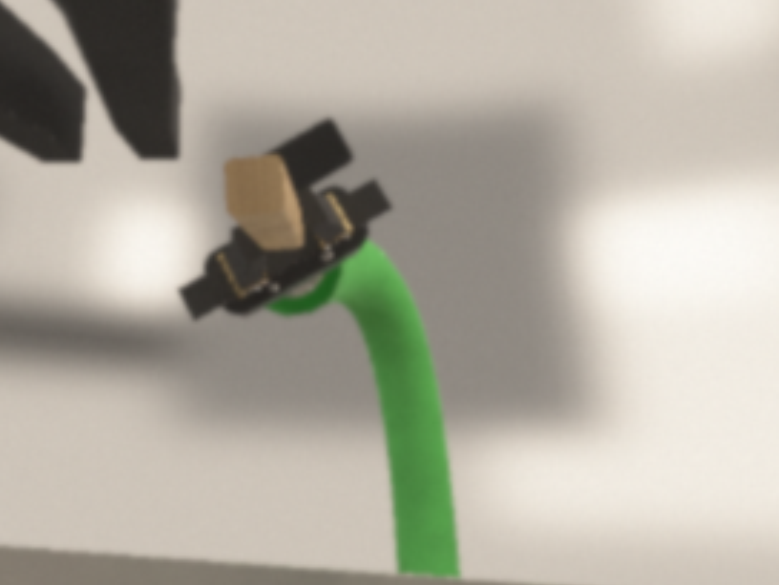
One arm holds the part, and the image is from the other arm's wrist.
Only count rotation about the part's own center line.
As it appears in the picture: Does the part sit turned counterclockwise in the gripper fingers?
No

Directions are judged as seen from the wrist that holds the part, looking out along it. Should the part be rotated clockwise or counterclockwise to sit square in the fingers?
Clockwise

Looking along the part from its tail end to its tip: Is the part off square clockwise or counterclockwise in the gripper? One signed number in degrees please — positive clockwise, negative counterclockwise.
-25
